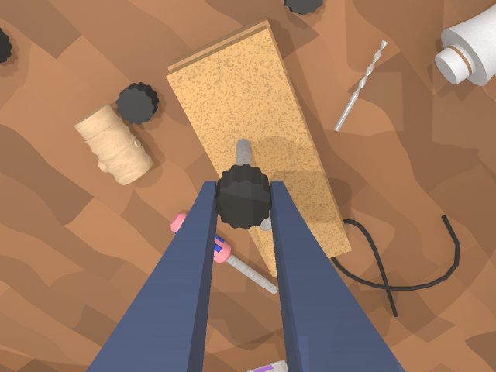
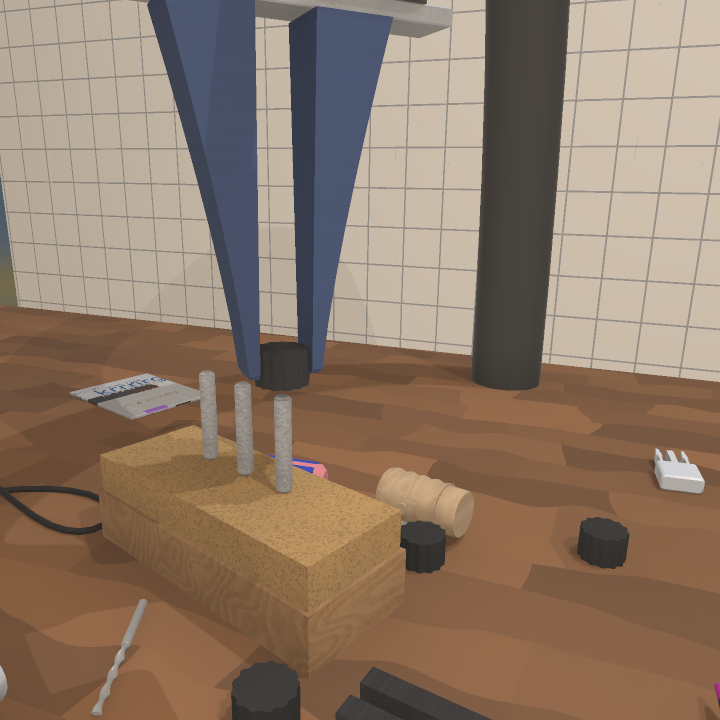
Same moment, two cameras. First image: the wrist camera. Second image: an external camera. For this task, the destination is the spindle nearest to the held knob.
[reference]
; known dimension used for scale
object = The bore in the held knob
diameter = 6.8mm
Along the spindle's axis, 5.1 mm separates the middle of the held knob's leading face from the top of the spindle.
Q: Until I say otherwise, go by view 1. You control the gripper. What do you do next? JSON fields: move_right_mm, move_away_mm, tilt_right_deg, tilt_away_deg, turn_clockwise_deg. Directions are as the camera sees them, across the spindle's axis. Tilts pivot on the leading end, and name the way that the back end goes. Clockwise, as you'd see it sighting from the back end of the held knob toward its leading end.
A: {"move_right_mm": 0.0, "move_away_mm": 0.0, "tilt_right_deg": 0, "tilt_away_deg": 0, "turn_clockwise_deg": 0}
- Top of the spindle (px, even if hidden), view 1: (243, 181)
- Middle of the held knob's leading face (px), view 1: (243, 187)
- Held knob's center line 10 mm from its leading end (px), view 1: (243, 200)
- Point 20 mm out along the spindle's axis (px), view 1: (243, 208)
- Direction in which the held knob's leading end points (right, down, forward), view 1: [-0.01, -0.47, 0.88]
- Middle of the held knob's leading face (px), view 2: (282, 382)
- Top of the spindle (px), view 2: (282, 395)
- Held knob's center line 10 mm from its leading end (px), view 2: (281, 357)
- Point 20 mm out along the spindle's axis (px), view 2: (281, 344)
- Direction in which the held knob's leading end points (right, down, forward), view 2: [-0.02, 0.96, 0.28]
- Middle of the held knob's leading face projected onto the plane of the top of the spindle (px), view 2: (282, 395)
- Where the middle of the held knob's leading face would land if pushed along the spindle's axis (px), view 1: (243, 181)
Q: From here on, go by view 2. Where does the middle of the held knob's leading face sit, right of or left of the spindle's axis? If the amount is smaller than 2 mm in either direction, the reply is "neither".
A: neither
